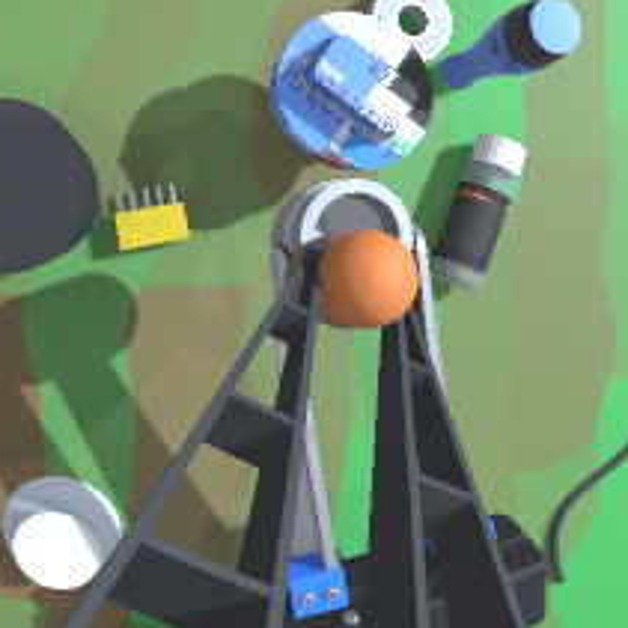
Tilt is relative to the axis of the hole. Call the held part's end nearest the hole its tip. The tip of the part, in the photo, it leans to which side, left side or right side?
right
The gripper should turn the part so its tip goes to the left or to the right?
So the tip goes to the left.
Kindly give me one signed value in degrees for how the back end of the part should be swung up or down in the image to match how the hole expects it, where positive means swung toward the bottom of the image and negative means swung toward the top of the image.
+2°
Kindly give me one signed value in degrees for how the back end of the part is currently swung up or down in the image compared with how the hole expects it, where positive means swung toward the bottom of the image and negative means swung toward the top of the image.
-2°
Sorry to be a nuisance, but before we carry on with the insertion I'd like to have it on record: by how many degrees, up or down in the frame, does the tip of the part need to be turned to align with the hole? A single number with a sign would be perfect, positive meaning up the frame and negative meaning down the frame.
+2°
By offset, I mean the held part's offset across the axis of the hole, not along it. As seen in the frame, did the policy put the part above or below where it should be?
Below
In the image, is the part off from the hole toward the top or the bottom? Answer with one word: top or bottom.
bottom
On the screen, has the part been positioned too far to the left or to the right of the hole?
It has been positioned too far to the left.
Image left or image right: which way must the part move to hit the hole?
Image right
